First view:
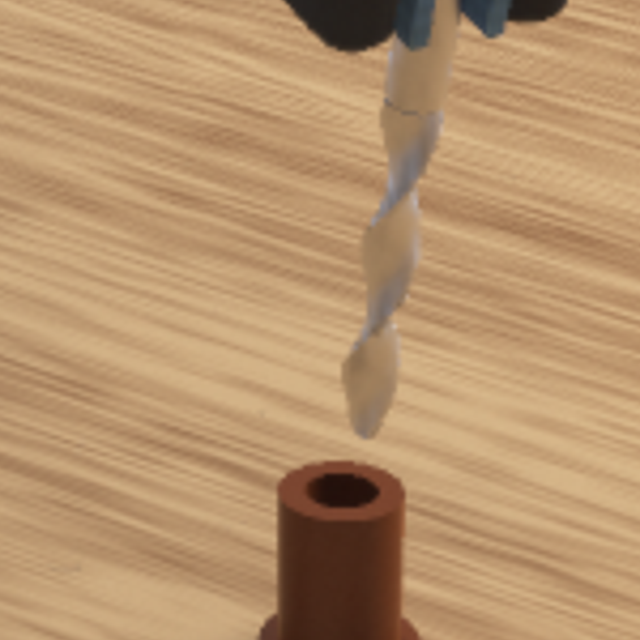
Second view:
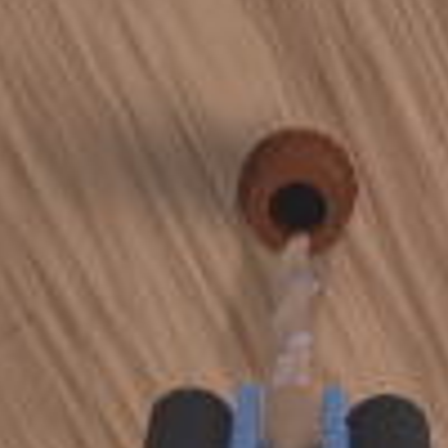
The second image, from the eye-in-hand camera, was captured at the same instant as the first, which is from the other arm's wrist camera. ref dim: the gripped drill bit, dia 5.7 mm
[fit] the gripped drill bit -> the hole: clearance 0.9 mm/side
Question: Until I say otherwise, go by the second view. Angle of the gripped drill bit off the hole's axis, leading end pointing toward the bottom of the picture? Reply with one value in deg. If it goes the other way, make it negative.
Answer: -13

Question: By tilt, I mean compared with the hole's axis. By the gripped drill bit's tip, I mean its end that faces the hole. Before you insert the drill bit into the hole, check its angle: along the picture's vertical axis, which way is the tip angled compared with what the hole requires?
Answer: Up

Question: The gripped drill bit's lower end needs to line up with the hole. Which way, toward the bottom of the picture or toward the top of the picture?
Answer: Up

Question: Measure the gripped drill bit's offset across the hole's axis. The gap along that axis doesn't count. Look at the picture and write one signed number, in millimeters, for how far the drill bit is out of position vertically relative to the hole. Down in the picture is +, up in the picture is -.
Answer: +3.7 mm
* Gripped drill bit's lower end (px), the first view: (362, 421)
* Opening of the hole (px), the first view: (341, 490)
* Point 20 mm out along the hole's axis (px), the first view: (344, 303)
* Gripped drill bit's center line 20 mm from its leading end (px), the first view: (390, 249)
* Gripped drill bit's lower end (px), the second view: (295, 253)
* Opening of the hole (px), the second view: (297, 210)
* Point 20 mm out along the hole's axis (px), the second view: (296, 240)
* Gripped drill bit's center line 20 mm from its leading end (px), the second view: (293, 330)
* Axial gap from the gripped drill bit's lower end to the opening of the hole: 9.3 mm
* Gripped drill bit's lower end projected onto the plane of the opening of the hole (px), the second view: (296, 239)
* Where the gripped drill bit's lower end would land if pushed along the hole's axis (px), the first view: (360, 506)
